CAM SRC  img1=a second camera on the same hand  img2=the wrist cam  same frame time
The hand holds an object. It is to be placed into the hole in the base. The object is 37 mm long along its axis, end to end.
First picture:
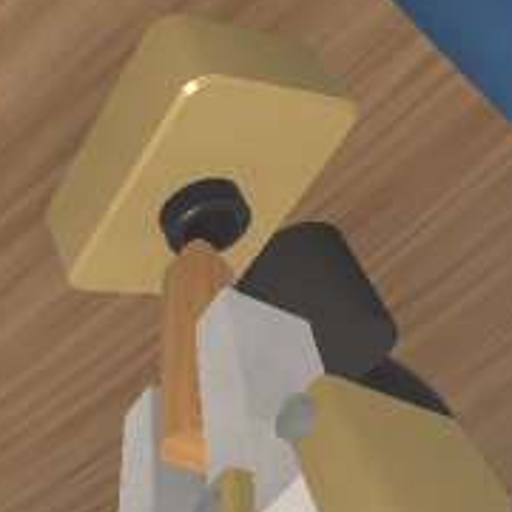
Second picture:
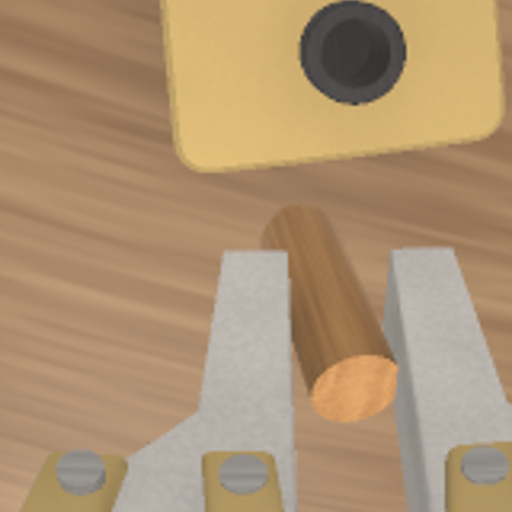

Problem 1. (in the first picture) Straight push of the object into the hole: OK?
Not yet. Swing the object's back end 17 degrees right and 13 degrees to the far side, pivoting on its leading end. Move the object 3.1 mm right and 24.7 mm to the far side. Then slide it straight in.
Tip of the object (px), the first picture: (198, 247)
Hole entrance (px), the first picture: (211, 231)
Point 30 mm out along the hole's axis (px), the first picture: (274, 359)
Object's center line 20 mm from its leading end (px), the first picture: (199, 347)
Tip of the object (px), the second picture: (289, 212)
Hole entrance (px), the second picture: (356, 53)
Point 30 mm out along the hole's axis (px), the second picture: (399, 74)
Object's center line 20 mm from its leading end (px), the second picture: (322, 298)
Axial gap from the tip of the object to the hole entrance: 18.9 mm
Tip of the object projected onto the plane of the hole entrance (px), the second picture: (274, 184)
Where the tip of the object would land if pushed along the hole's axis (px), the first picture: (158, 163)
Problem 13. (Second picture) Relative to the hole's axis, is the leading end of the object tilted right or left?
Left
